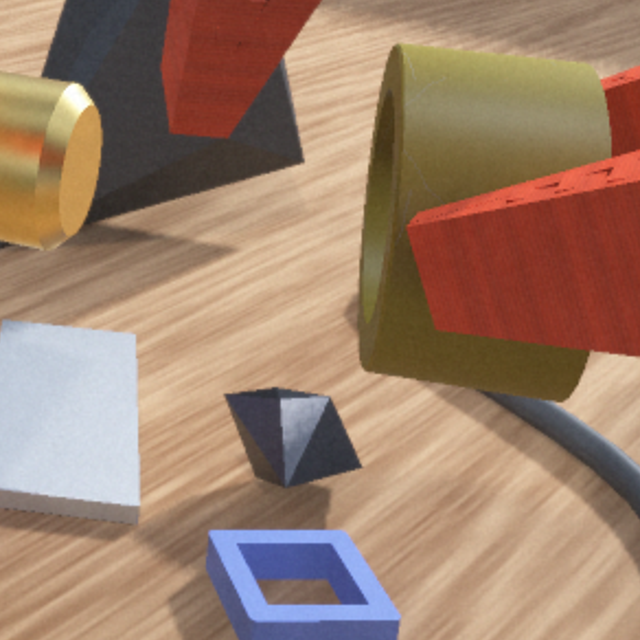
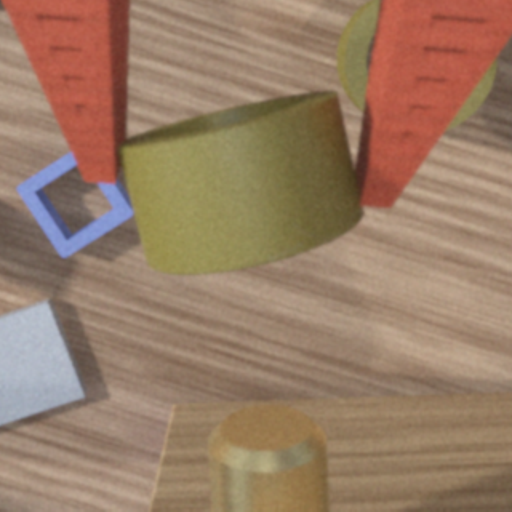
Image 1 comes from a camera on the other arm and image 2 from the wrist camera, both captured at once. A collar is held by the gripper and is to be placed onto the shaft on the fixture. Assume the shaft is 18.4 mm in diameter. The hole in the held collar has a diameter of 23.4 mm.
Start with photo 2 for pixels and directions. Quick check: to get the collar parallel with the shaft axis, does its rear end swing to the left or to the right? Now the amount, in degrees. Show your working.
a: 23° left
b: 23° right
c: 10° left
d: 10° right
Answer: Leading end at (255, 234)
10 mm back along its center line: (239, 169)
If it were straight, that would be at (251, 168)
The difference has a component of 11.9 px to the left
At about 6.85 px/mm, that's 11.9 / 6.85 = 1.7 mm
Its rear end leans asin(1.7 / 10) = 10° that way, so its leading end points to the right
Answer: d
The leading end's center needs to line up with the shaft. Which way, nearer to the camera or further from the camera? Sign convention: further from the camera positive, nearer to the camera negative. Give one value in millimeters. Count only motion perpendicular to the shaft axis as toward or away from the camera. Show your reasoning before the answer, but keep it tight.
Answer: Photo 2: leading end at (255, 234), shaft at (266, 426)
Photo 1: leading end at (377, 205), shaft at (81, 170)
Let g be the gap along the axis, d the offset away from photo 2's camera, and s the offset to the right in photo 2
s ≈ -0.1 mm
In photo 2 it looks 26.4 mm out along the axis: 0.88 g + 0.47 d = 26.4
In photo 1 it looks -2.1 mm across the axis (down is positive): 0.94 d + 0.35 s = -2.1
Solving: g = 31.2 mm, d = -2.2 mm
Answer: 2.2
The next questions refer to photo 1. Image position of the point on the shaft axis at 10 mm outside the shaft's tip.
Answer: (171, 187)
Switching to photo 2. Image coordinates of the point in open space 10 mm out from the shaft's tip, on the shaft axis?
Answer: (262, 364)
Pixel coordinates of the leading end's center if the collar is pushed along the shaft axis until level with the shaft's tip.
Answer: (266, 434)
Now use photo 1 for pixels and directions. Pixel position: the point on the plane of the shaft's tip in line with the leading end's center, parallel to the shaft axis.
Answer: (82, 150)
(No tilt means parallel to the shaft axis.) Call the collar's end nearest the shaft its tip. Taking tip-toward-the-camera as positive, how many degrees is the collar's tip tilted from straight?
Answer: 10 degrees
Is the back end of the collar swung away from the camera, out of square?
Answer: Yes
